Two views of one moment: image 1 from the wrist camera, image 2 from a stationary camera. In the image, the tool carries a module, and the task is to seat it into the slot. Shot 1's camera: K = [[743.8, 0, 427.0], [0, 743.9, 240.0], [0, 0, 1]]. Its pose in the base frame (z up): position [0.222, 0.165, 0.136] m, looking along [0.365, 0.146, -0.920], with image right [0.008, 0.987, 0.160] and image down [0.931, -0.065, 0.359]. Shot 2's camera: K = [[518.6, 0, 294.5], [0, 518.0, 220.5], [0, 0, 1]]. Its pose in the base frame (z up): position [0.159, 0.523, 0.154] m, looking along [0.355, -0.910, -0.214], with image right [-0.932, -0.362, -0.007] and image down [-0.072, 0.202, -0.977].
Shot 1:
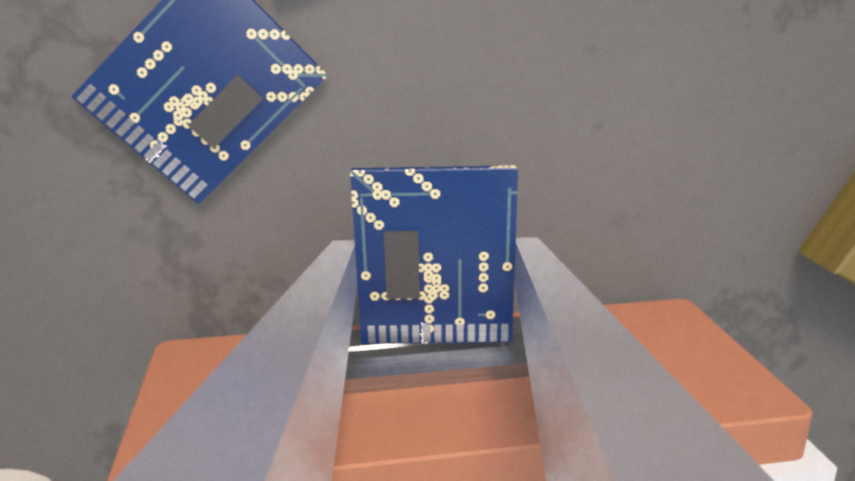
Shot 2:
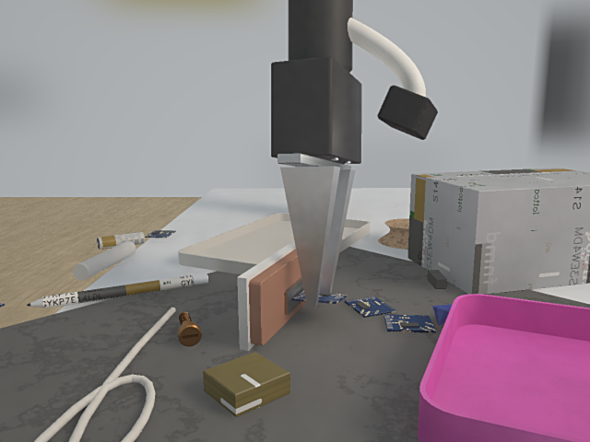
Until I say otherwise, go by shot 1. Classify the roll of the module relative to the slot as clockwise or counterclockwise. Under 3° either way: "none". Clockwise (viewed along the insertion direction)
clockwise

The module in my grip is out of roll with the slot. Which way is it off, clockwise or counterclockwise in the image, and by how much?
Clockwise, by 9°.

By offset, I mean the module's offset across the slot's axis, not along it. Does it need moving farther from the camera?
No.

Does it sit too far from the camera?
Yes.

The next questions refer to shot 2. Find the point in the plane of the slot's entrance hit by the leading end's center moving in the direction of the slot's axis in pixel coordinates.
(297, 296)

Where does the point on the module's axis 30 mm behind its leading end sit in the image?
(337, 298)

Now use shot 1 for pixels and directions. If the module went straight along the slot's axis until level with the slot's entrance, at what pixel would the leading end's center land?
(436, 343)

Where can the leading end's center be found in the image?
(436, 341)

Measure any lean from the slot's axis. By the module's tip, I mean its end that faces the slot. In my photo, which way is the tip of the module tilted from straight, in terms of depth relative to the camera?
Away from the camera

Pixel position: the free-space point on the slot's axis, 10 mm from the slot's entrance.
(424, 296)

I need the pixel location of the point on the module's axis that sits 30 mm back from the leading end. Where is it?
(434, 187)

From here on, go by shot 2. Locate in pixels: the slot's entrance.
(298, 293)

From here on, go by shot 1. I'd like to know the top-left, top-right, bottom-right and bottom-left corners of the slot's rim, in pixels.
(343, 349), (501, 335), (506, 344), (344, 358)

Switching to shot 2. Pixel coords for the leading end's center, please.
(298, 296)

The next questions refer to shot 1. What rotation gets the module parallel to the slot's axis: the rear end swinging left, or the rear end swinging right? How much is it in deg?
right, 1°

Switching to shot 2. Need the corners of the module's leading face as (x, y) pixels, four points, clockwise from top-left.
(291, 298), (304, 291), (304, 293), (291, 300)

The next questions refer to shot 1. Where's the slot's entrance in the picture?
(425, 346)

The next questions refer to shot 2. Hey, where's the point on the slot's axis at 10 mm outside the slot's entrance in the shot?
(311, 295)

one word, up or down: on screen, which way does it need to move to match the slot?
up

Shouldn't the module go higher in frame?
Yes
